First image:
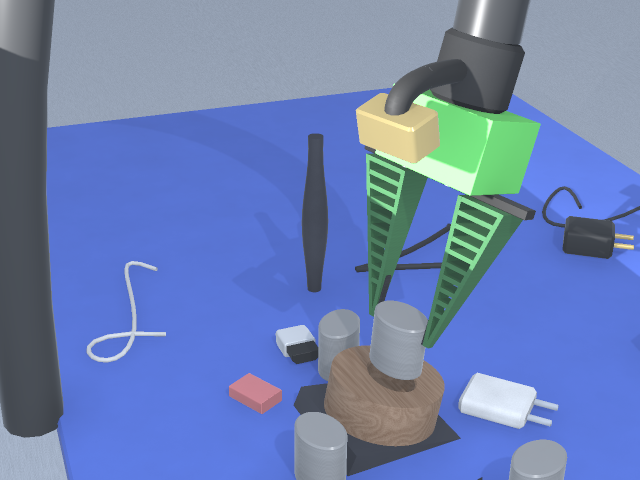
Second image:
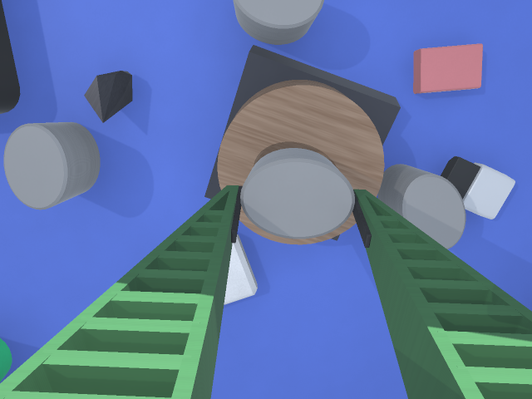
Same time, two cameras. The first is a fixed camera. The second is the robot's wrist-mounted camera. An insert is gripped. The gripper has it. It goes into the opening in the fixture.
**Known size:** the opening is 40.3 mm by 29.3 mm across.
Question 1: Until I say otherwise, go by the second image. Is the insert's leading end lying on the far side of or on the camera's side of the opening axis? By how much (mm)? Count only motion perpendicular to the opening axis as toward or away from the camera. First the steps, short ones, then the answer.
The second image: leading end at (294, 180), opening at (296, 175)
The first image: leading end at (395, 364), opening at (391, 375)
Let g be the gap along the axis, d the offset away from the second image's camera, and s the offset to the right in the second image
s ≈ -1.5 mm
In the second image it looks 1.8 mm out along the axis: 0.32 g + 0.95 d + 0.01 s = 1.8
In the first image it looks 7.5 mm out along the axis: 0.87 g + 0.45 d + 0.21 s = 7.5
Solving: g = 9.7 mm, d = -1.4 mm
Final answer: Camera's side, 1.4 mm
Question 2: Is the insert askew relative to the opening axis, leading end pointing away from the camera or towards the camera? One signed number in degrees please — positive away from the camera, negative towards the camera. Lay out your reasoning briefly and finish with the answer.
Leading end at (294, 180)
30 mm back along its center line: (296, 194)
If it were straight, that would be at (297, 206)
The difference has a component of 11.6 px towards the camera
At about 2.48 px/mm, that's 11.6 / 2.48 = 4.7 mm
Its tail end leans asin(4.7 / 30) = 9° that way, so its leading end points away from the camera
Final answer: 9
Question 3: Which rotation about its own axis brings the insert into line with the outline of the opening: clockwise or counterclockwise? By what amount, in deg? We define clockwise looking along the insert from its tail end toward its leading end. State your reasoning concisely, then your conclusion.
Across its leading end, its midline runs from (253, 178) to (335, 182)
Matched to the opening, that would run from (255, 166) to (332, 194)
So it's rolled about 17° counterclockwise
Final answer: Clockwise, 17 degrees
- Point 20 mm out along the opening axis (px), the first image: (397, 349)
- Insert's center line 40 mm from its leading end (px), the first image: (401, 315)
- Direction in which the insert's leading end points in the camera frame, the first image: [-0.07, 0.86, 0.51]
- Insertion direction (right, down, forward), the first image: [-0.17, 0.90, 0.39]
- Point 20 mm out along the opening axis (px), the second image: (299, 190)
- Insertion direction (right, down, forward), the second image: [0.05, -0.38, 0.93]
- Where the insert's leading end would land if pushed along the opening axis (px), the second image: (293, 173)
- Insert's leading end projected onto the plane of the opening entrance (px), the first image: (392, 376)
